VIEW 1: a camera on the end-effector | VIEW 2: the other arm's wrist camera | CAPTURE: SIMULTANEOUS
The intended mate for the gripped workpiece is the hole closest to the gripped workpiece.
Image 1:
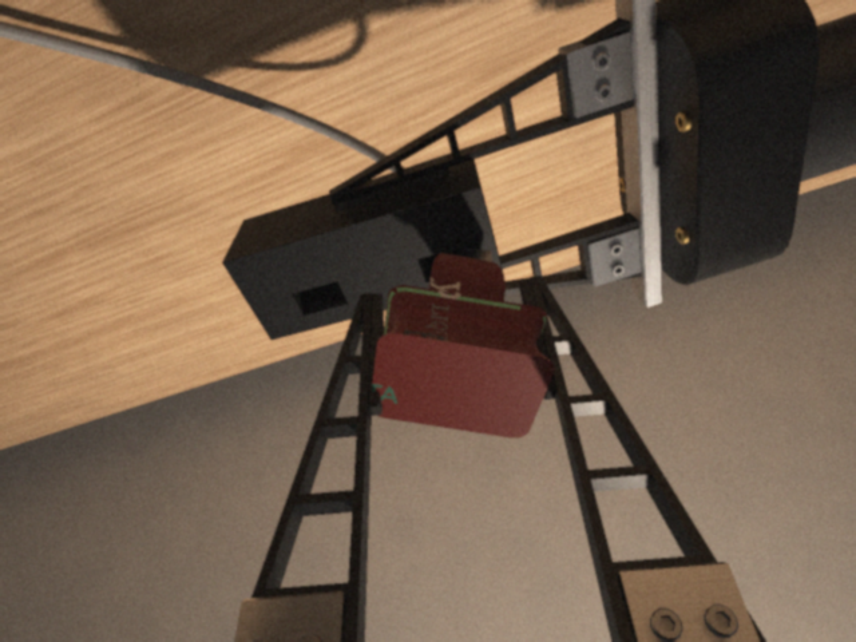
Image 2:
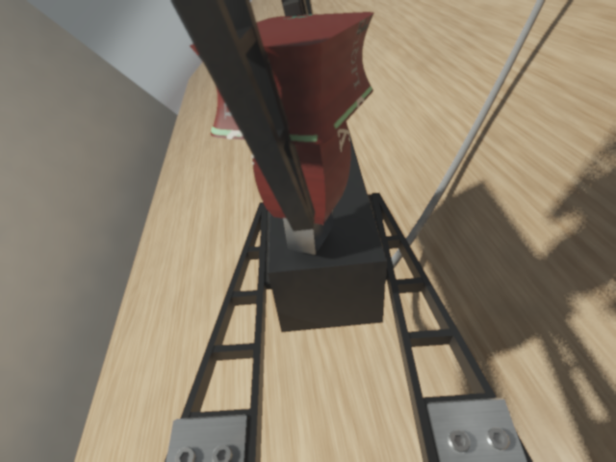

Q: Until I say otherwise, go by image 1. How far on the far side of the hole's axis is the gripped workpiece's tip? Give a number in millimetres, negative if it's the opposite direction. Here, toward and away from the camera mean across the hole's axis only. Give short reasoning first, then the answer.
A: Image 1: tip at x=464, y=257, hole at x=445, y=264
Image 2: tip at x=311, y=237, hole at x=304, y=229
Let g be the gap along the axis, d the offset away from image 1's camera, and s the offset to the right in image 1
s ≈ 5.5 mm
In image 1 it looks -1.5 mm out along the axis: 0.53 g + 0.85 d - 0.03 s = -1.5
In image 2 it looks -2.5 mm out along the axis: 0.76 g + 0.13 d - 0.64 s = -2.5
Solving: g = 1.8 mm, d = -2.7 mm
Final answer: -2.7

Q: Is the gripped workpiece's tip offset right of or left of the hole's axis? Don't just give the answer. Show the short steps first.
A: Tip at x=464, y=257, hole at x=445, y=264
Gap along the axis ≈ 1.8 mm
Pushed straight in, it lands at x=463, y=254
Its miss has a component of 19.0 px right
Scale that way ≈ 3.49 px/mm
Offset = 19.0 / 3.49 = 5.4 mm
Final answer: right

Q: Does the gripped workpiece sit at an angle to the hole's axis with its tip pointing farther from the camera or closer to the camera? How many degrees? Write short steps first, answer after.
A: If it were straight, the gripped workpiece would be seen about 32° from end-on
It's seen about 33° from end-on
Its back end leans 33 - 32 = 1° farther from the camera, so its tip points closer to the camera
Final answer: closer, 1°

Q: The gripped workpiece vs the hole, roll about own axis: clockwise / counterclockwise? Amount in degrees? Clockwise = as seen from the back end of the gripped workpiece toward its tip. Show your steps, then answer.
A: Across its tip, its midline runs from x=441, y=253 to x=487, y=261
Matched to the hole, that would run from x=441, y=262 to x=487, y=252
So it's rolled about 25° clockwise
Final answer: clockwise, 25°

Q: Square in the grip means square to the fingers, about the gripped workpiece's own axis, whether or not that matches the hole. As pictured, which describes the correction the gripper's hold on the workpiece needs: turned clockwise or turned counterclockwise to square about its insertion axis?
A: It needs to be turned counterclockwise.

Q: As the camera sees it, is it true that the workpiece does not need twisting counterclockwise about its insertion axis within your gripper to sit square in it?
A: No

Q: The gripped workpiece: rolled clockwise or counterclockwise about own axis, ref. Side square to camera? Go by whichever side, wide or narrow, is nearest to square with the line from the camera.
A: clockwise

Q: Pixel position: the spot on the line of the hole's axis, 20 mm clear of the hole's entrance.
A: x=449, y=305

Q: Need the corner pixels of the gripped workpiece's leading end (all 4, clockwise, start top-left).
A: x=443, y=242, x=490, y=250, x=484, y=272, x=439, y=264

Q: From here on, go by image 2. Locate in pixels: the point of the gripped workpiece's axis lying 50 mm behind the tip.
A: x=291, y=33

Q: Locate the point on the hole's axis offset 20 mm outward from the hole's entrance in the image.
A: x=297, y=169

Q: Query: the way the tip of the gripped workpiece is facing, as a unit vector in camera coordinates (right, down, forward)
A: [0.09, 0.82, 0.57]

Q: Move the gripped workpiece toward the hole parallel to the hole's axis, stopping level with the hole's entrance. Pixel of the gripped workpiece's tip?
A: x=312, y=242

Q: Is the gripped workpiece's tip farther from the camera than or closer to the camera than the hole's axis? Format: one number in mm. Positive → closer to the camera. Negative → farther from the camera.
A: 5.9
